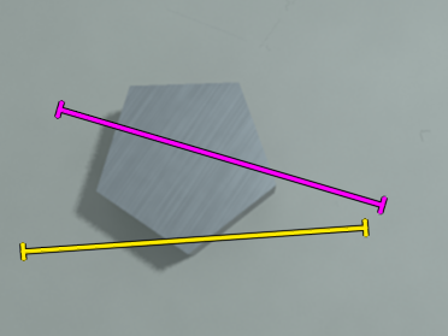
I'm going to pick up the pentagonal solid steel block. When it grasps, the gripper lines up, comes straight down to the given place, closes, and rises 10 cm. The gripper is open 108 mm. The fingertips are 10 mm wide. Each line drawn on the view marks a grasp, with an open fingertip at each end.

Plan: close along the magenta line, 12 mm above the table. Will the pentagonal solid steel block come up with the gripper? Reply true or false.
true
